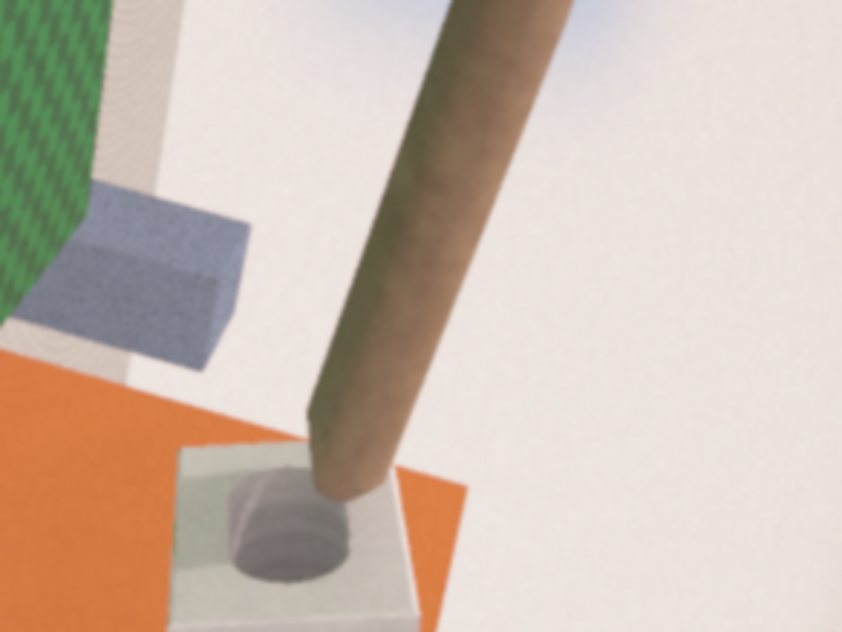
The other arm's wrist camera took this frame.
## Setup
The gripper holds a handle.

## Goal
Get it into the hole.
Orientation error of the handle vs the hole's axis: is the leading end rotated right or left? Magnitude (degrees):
20° left

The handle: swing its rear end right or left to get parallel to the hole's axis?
left

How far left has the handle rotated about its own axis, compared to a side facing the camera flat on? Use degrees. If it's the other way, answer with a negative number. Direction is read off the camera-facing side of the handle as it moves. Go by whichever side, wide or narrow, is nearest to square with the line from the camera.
-15

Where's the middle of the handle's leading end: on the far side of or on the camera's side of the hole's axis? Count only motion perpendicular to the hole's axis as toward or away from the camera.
far side

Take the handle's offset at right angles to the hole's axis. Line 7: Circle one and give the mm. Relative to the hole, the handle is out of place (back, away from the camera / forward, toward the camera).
Back, away from the camera, 3.5 mm

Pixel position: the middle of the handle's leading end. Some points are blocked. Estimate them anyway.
[333, 475]

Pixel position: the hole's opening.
[287, 521]

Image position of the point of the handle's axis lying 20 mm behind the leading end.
[395, 307]

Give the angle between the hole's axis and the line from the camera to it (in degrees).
56

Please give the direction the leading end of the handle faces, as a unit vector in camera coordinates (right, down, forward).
[-0.28, 0.82, 0.49]

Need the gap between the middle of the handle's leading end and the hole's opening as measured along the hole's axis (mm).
3.3

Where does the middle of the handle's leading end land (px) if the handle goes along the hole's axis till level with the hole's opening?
[334, 501]

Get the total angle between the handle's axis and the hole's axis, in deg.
20
